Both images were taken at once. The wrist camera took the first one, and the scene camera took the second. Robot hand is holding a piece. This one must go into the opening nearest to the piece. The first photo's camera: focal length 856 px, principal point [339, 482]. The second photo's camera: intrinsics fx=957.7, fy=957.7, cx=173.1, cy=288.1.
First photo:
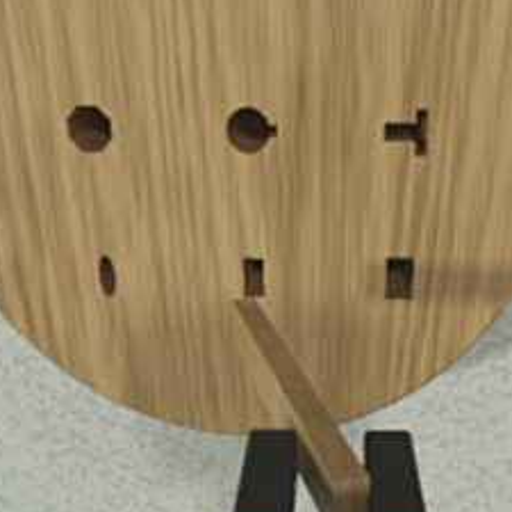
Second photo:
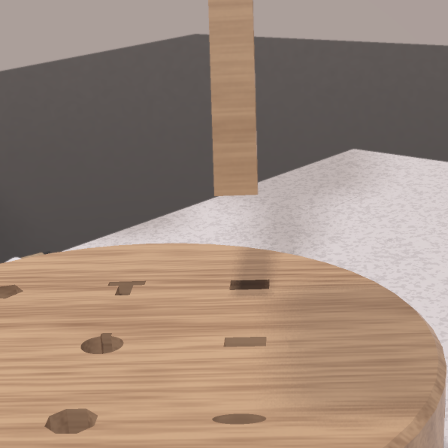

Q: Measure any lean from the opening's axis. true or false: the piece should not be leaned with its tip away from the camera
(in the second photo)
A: false

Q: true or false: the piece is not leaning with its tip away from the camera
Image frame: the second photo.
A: true

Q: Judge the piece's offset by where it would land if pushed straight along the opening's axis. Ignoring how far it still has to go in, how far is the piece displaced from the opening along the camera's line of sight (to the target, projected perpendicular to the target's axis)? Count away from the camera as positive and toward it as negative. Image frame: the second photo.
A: +0.8 mm
